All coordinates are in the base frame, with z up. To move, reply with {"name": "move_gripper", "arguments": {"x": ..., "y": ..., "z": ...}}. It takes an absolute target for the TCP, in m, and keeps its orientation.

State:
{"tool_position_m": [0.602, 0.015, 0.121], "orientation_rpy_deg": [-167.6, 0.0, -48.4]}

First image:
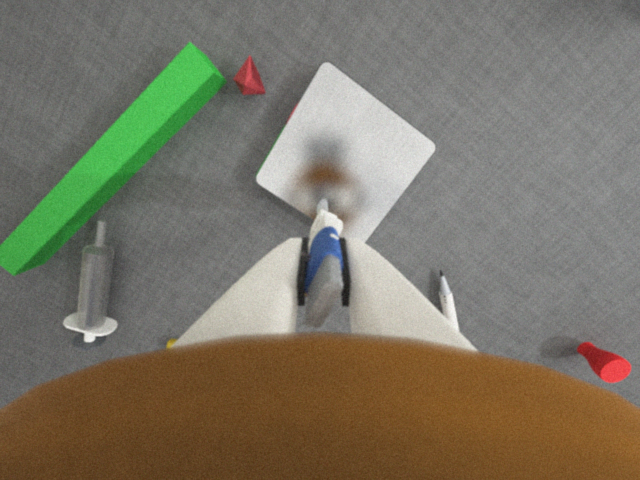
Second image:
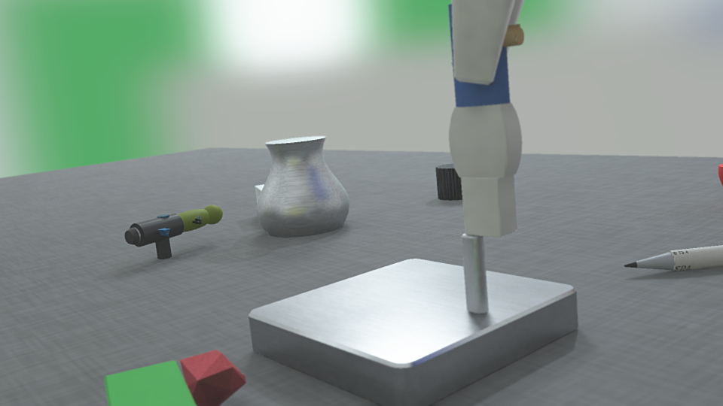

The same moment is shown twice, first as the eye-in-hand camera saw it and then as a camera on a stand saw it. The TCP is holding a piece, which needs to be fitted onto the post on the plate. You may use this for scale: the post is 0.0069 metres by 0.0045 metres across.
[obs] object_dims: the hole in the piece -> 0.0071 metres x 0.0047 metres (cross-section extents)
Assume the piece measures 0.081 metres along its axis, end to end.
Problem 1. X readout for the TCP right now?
0.602 m
